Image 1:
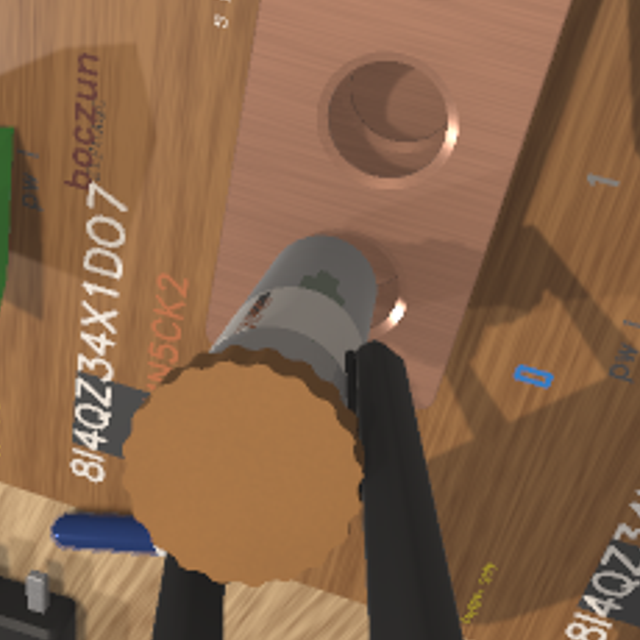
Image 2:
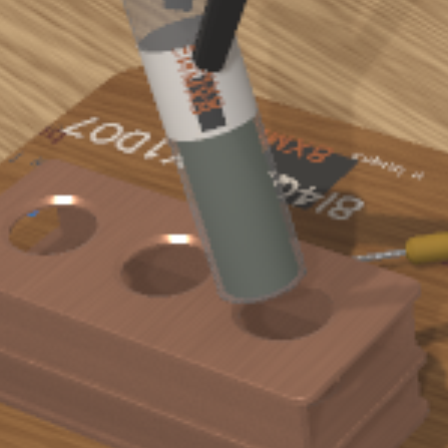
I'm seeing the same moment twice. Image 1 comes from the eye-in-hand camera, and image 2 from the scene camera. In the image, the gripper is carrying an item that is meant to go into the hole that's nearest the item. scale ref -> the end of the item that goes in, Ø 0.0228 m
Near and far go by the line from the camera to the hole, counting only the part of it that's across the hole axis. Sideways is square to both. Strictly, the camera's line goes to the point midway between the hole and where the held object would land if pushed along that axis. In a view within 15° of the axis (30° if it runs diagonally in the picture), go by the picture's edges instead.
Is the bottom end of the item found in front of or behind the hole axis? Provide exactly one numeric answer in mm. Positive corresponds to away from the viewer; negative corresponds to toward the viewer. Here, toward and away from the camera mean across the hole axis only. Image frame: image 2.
-1
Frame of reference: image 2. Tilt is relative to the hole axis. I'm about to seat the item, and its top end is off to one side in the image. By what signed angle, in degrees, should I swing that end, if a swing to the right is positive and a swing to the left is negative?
9°
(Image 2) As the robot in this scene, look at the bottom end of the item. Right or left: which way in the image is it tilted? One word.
right
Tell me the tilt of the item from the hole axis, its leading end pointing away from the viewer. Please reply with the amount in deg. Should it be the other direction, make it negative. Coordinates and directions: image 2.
-13
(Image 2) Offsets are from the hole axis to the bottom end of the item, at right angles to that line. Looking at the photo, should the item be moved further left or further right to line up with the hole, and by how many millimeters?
Further right, 5 mm
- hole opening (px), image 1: (343, 287)
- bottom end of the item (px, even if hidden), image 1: (322, 288)
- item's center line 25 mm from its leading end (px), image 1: (307, 322)
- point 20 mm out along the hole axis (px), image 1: (323, 334)
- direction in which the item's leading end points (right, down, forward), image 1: [0.14, -0.26, 0.96]
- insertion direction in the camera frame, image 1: [0.26, -0.48, 0.84]
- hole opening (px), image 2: (285, 307)
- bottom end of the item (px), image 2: (263, 284)
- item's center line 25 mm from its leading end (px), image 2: (234, 193)
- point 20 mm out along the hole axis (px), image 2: (277, 242)
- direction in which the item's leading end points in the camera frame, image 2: [0.23, 0.82, 0.53]
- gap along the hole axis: 8 mm
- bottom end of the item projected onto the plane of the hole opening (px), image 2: (267, 311)
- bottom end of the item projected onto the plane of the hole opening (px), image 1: (330, 270)
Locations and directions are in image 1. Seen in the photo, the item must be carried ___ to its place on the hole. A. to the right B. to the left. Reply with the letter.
A
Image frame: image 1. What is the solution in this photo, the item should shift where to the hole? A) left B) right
B
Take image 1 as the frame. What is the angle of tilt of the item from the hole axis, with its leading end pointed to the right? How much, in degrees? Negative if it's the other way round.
-1
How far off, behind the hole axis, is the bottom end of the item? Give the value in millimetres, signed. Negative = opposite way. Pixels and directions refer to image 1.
-3
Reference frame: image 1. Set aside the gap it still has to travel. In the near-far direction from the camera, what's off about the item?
It's too near the camera.
